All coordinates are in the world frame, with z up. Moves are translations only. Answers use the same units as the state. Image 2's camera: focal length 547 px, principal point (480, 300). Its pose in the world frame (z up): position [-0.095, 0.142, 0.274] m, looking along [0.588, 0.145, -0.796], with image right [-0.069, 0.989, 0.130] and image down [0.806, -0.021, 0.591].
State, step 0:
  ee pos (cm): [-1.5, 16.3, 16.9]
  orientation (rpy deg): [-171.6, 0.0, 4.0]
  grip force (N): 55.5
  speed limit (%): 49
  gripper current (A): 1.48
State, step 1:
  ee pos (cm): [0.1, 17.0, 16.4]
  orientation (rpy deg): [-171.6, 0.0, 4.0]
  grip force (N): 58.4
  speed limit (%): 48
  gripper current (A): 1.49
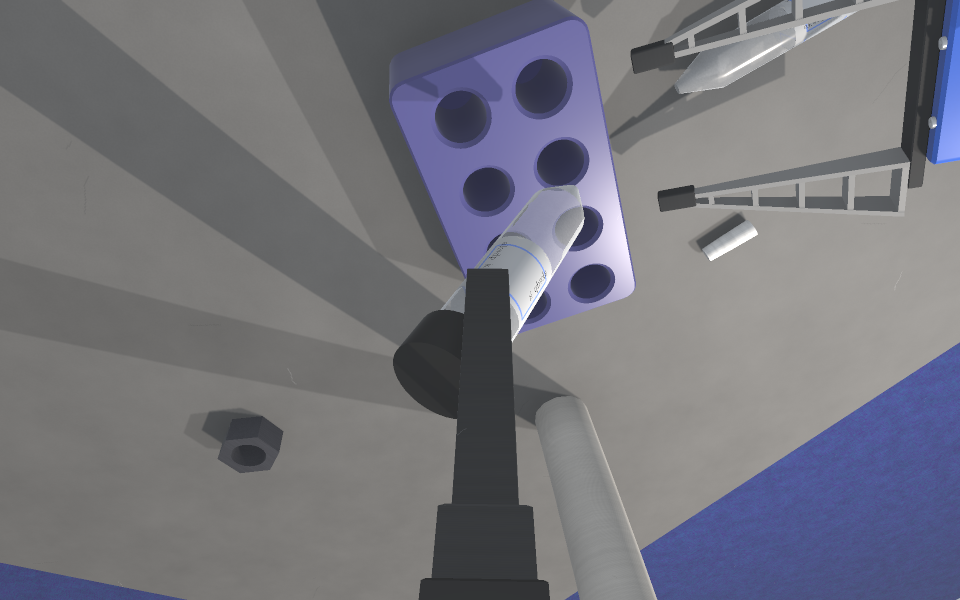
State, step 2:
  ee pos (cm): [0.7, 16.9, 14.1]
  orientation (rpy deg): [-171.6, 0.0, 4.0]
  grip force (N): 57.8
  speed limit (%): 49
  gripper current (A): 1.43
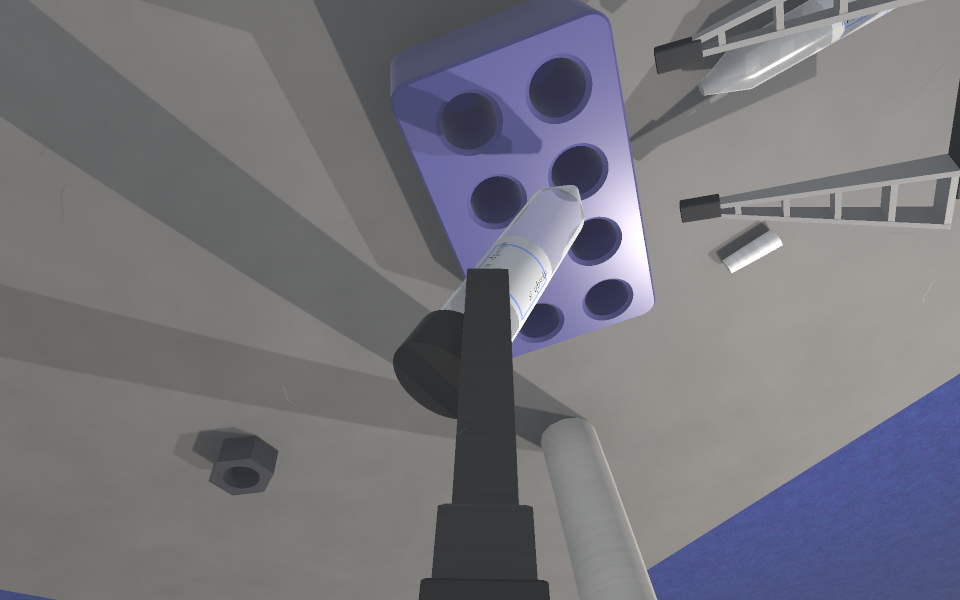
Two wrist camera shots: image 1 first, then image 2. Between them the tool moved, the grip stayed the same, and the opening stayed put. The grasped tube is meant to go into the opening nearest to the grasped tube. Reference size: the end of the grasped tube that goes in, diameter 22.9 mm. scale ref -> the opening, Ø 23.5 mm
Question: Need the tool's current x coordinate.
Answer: 0.7
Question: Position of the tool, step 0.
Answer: [-1.5, 16.3, 16.9]
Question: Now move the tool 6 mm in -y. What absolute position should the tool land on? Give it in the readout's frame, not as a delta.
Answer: [0.7, 16.3, 14.1]
